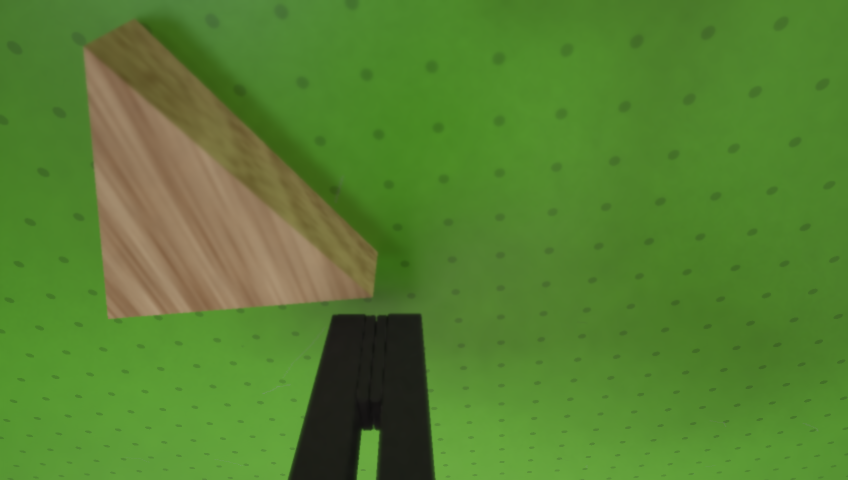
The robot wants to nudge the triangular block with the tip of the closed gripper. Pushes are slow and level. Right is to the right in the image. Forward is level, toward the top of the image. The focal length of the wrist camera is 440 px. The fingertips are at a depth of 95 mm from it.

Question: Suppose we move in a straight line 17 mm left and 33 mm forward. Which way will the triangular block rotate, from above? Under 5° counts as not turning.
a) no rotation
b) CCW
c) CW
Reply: b

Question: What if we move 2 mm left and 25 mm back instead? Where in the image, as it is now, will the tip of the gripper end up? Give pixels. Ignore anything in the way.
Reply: (377, 392)

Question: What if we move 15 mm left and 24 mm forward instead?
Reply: (289, 247)

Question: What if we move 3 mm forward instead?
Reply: (377, 321)

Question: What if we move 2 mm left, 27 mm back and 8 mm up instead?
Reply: (376, 429)

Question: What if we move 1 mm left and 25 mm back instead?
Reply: (380, 391)

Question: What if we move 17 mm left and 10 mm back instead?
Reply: (306, 359)
